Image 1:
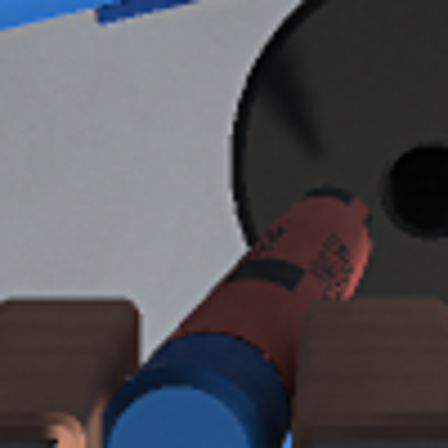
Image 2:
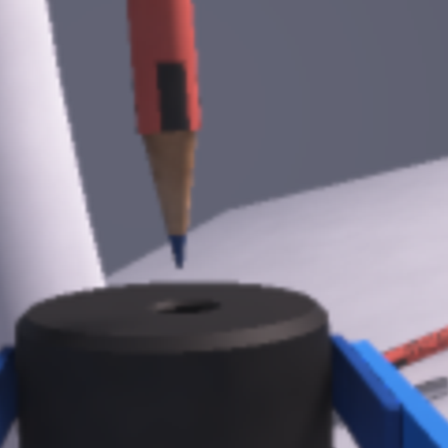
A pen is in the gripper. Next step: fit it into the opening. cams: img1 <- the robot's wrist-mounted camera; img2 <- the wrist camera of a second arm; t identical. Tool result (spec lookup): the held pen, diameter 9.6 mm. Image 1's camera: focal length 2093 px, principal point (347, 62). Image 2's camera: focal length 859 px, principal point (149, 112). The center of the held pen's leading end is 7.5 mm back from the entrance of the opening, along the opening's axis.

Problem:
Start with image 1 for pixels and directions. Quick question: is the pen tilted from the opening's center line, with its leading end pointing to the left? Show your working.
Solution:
Leading end at (341, 212)
50 mm back along its center line: (302, 270)
If it were straight, that would be at (324, 290)
The difference has a component of 22.1 px to the left
At about 11.21 px/mm, that's 22.1 / 11.21 = 2.0 mm
Its tail end leans asin(2.0 / 50) = 2° that way, so its leading end points to the right
=> no
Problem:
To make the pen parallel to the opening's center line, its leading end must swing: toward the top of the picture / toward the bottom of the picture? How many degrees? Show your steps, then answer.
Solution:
Leading end at (341, 212)
50 mm back along its center line: (302, 270)
If it were straight, that would be at (324, 290)
The difference has a component of 18.9 px toward the top of the picture
At about 11.12 px/mm, that's 18.9 / 11.12 = 1.7 mm
Its tail end leans asin(1.7 / 50) = 2° that way, so its leading end points toward the bottom of the picture
=> up, 2°
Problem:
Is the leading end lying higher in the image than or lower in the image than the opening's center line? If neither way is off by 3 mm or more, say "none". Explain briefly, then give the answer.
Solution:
Leading end at (341, 212), opening at (429, 188)
Gap along the axis ≈ 7.5 mm
Pushed straight in, it lands at (343, 203)
Its miss has a component of 15.2 px toward the bottom of the picture
Scale that way ≈ 8.53 px/mm
Offset = 15.2 / 8.53 = 1.8 mm
=> none
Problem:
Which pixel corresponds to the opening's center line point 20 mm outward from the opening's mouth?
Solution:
(432, 212)
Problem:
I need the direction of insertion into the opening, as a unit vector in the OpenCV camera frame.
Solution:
[0.03, -0.07, 1.00]
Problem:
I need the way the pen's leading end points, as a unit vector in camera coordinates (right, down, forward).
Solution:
[0.07, -0.03, 1.00]
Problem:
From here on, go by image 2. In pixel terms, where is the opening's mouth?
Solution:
(184, 306)
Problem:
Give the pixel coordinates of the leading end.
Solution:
(179, 268)
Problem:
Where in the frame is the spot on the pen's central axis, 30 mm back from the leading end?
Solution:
(163, 67)
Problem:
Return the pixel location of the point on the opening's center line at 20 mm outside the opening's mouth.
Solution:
(180, 181)
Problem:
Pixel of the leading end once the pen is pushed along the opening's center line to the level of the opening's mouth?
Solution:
(181, 319)
